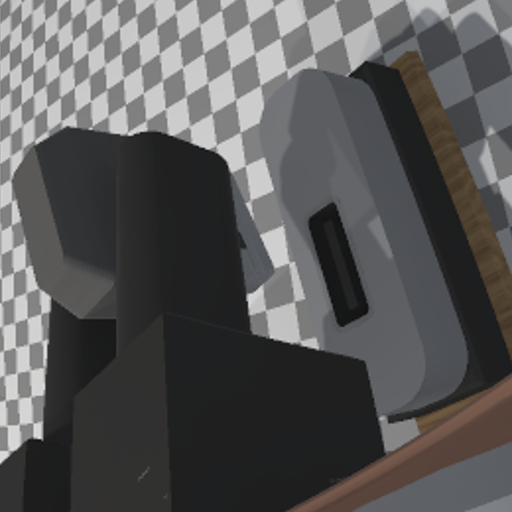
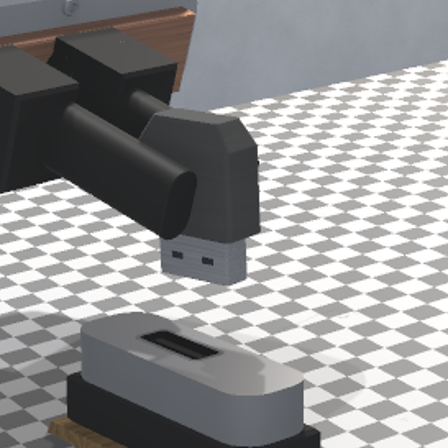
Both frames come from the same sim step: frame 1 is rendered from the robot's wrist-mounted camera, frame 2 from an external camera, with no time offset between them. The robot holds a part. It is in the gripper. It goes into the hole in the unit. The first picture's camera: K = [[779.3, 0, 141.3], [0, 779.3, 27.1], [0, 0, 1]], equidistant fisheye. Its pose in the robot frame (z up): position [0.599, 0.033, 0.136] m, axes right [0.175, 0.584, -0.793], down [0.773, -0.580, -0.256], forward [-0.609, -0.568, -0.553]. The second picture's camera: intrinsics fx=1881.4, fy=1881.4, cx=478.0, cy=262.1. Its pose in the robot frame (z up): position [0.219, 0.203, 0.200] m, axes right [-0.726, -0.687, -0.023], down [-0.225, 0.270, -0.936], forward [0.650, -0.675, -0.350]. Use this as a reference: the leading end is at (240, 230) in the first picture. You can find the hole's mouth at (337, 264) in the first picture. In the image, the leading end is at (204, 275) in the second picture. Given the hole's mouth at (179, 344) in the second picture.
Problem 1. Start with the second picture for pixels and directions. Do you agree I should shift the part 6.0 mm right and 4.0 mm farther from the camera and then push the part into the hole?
Not yet. That move goes the wrong way. Swing the part's tail end 2 degrees right, pivoting on its leading end. Twist it 10 degrees clockwise, as seen from its tail end. Shift the part 6.0 mm left and 4.0 mm farther from the camera. Then slide it straight in.

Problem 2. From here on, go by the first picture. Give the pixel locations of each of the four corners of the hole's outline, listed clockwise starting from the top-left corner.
(306, 219), (334, 199), (370, 312), (338, 329)

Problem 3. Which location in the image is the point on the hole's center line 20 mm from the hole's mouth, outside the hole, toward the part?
(251, 262)

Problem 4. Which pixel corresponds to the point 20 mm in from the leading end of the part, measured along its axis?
(142, 224)

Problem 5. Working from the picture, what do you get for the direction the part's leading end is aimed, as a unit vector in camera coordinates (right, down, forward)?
[0.82, 0.20, 0.54]

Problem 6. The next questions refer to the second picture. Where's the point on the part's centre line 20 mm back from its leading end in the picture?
(200, 192)

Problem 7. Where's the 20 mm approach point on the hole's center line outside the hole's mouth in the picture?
(178, 264)

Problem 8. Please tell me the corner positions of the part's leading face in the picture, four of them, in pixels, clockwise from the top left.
(159, 272), (180, 264), (248, 279), (228, 287)

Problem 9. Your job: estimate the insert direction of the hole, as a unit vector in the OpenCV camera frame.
[-0.04, 0.96, 0.29]

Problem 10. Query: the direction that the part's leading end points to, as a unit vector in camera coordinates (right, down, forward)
[0.00, 0.96, 0.29]

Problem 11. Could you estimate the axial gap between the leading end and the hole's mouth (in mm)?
18.5

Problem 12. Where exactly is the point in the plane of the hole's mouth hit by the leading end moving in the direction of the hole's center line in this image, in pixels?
(204, 350)

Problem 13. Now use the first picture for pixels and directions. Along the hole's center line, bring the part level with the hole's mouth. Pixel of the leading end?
(318, 235)

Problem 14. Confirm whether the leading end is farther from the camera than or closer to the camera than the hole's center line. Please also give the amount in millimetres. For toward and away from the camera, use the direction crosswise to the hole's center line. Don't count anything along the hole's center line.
5.0 mm farther

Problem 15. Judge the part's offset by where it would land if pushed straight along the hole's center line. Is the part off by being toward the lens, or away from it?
Away from the lens, 5.0 mm.
